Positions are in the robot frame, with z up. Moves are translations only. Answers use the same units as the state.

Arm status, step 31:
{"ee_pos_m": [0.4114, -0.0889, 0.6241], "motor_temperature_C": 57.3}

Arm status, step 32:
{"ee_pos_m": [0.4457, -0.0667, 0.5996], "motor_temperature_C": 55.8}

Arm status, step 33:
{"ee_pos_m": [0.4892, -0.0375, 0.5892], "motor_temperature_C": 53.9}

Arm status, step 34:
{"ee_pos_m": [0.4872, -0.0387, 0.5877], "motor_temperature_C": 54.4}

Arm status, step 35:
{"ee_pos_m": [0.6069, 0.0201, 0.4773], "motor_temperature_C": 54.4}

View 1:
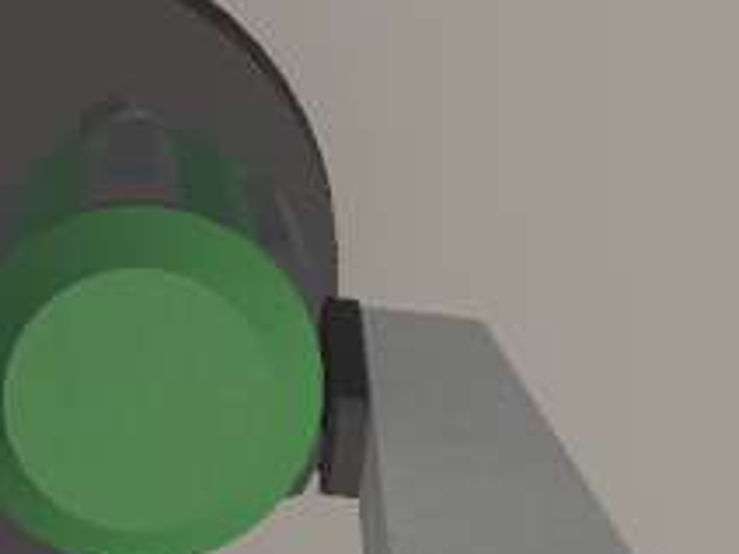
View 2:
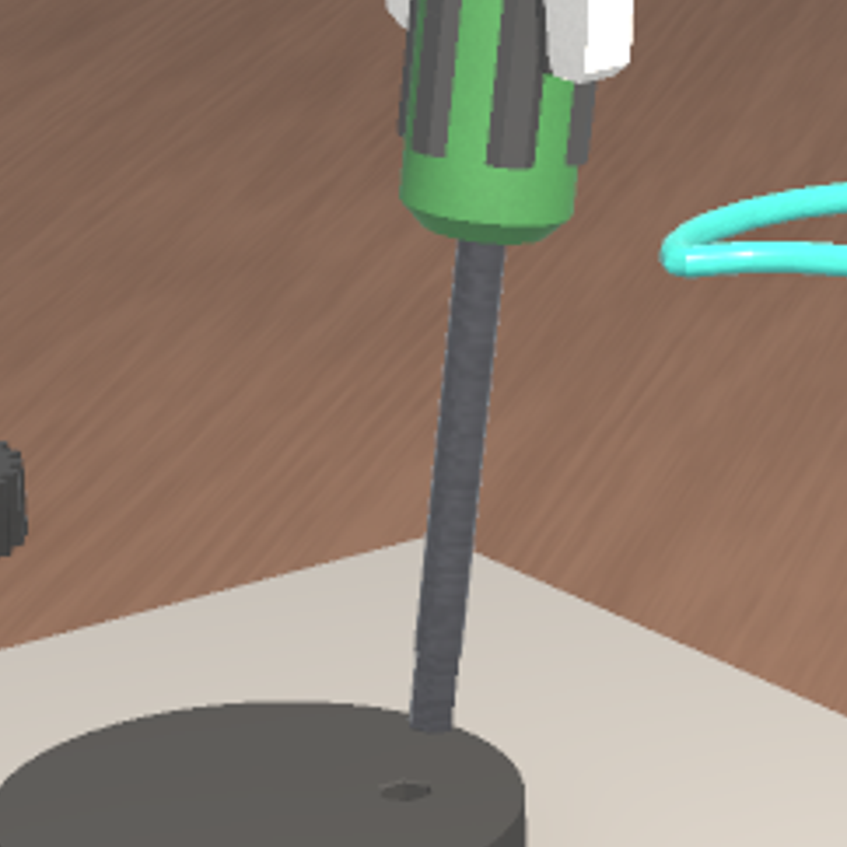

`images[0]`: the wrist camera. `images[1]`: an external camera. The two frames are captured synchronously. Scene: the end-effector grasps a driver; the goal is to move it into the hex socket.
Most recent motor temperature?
54.4 C
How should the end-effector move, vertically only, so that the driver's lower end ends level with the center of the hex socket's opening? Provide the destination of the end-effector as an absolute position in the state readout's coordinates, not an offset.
[0.6069, 0.0201, 0.4686]
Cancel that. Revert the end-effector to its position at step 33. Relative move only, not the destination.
[-0.1177, -0.0576, 0.1119]
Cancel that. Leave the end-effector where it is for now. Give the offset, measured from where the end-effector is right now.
[0.0000, 0.0000, 0.0000]
